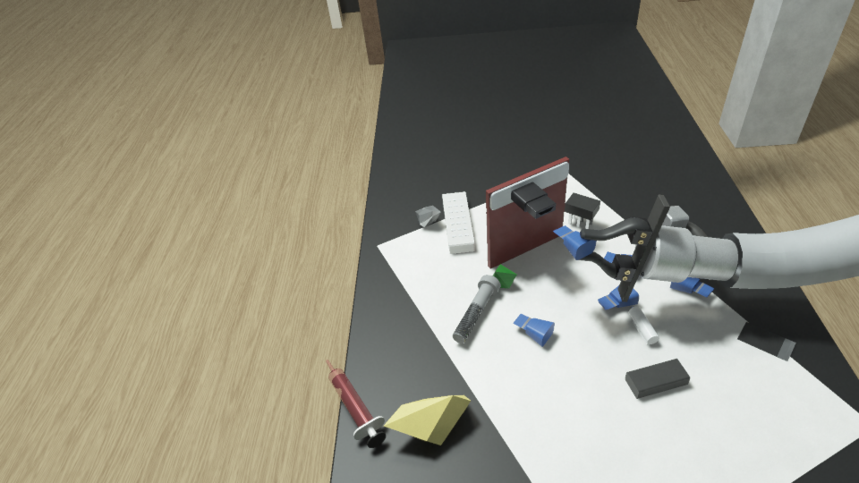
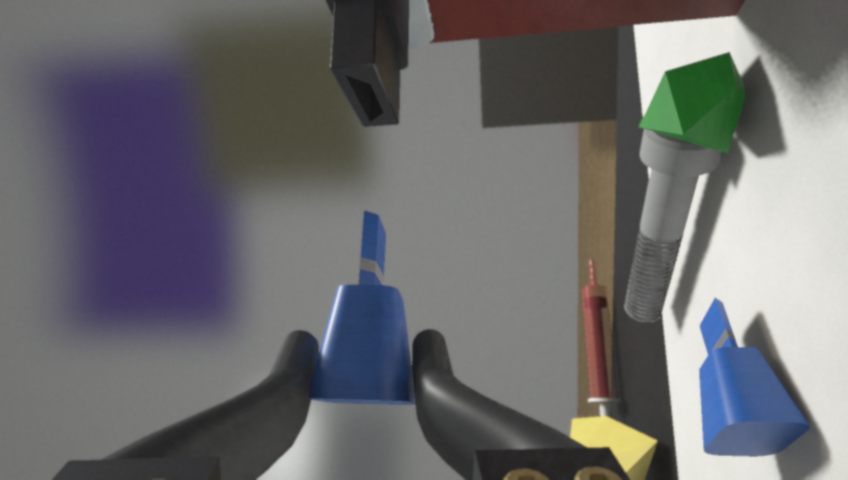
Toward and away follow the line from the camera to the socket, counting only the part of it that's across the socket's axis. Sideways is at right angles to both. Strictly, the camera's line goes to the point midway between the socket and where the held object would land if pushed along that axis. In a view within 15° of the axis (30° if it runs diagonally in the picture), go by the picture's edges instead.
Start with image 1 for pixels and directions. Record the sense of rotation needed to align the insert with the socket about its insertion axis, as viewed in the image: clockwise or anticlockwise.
anticlockwise

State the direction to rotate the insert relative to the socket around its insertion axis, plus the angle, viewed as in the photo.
counterclockwise, 4.8°

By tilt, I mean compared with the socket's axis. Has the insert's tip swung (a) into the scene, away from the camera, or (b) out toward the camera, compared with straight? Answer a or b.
b

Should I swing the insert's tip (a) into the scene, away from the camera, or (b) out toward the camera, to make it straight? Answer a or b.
a

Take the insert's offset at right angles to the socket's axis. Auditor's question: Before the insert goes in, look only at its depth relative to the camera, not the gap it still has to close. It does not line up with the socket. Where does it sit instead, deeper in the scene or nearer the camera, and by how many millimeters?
Nearer the camera, 2 mm

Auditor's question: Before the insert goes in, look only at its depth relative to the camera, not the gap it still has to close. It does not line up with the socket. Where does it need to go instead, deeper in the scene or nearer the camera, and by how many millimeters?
Deeper in the scene, 2 mm

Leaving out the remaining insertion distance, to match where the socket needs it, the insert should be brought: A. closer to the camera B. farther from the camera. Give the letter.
B

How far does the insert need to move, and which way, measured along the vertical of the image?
5 mm toward the top

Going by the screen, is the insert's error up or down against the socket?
The error is down on the screen.

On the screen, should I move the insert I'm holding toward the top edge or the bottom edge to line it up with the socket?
top

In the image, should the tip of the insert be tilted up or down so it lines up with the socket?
up

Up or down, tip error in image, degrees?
Down 3.8°
